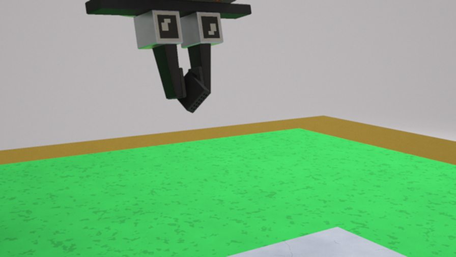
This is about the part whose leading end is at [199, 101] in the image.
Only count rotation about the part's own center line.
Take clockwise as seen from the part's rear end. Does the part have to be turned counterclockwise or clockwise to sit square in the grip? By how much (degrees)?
clockwise, 26 degrees
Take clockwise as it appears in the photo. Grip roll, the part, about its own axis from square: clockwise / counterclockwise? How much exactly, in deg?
clockwise, 26 degrees
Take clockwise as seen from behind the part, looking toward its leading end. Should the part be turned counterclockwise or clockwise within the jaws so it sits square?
clockwise
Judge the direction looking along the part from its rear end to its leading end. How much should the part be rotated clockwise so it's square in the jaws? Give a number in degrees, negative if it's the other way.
26
